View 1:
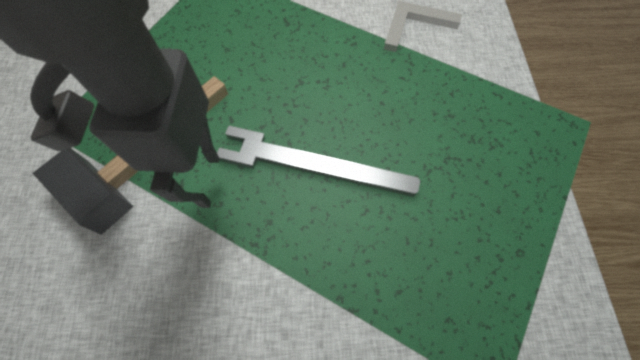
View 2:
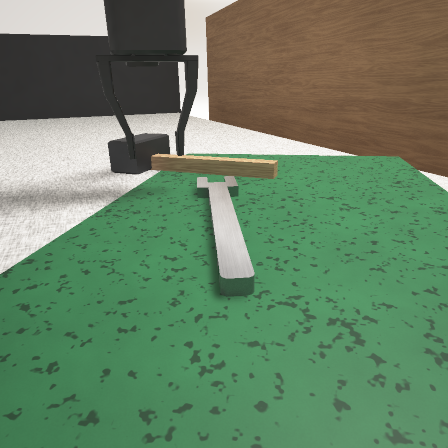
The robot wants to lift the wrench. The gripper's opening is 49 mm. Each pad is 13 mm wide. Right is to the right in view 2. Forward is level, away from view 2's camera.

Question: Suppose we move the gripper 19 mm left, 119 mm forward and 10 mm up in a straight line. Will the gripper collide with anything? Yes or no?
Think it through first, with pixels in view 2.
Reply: Path of the gripper's tip: (157, 156) to (157, 135)
Height above the table: 45 mm to 55 mm
Nothing is in the way.
Answer: No
